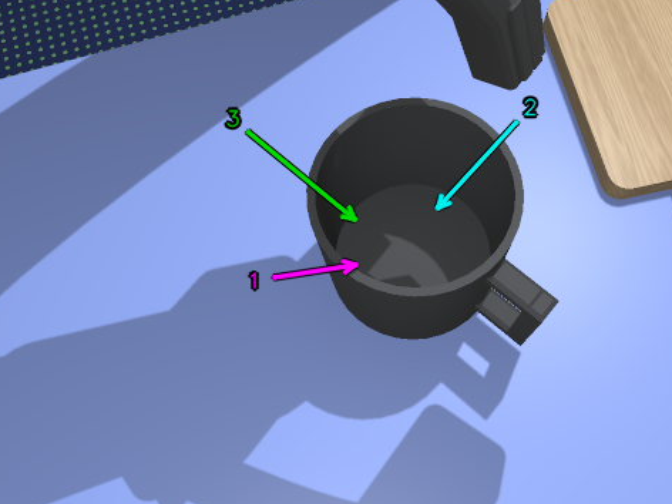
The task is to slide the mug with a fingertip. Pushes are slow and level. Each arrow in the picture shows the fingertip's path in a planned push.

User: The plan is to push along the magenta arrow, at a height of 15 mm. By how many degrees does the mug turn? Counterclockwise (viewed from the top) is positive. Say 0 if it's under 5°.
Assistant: 0
